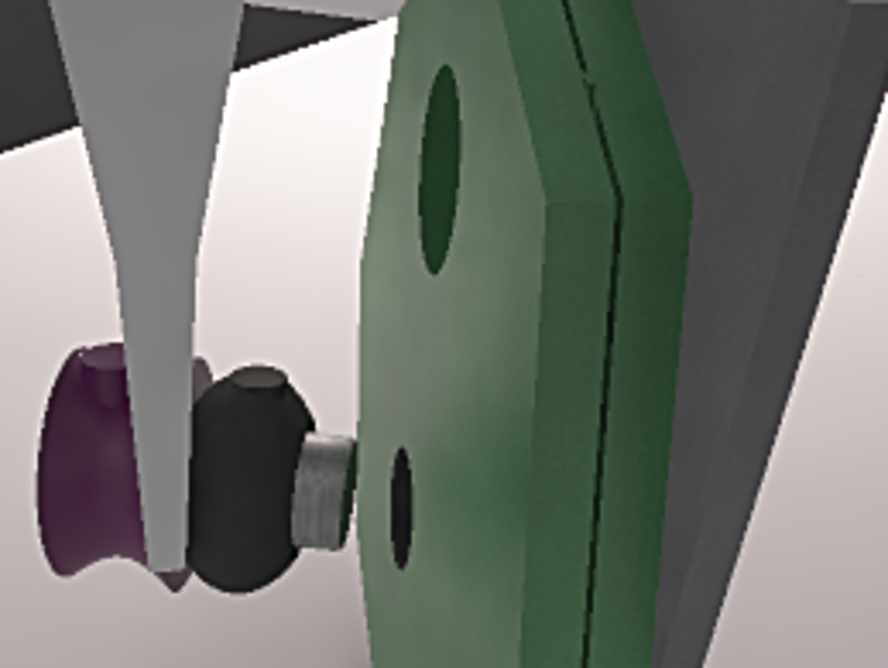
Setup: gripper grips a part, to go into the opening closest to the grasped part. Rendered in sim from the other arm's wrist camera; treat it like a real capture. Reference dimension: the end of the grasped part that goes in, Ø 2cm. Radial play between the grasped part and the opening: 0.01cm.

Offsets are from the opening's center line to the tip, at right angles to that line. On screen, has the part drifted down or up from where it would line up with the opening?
Up
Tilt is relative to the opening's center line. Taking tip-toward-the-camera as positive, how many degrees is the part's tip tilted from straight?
14.6 degrees
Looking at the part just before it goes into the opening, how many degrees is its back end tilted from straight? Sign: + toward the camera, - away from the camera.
-14.6°
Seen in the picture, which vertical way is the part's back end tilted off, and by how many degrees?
Up, 7.9°
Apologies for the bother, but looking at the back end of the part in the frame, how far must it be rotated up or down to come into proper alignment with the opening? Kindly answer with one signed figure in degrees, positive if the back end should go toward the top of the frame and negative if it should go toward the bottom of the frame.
-7.9°
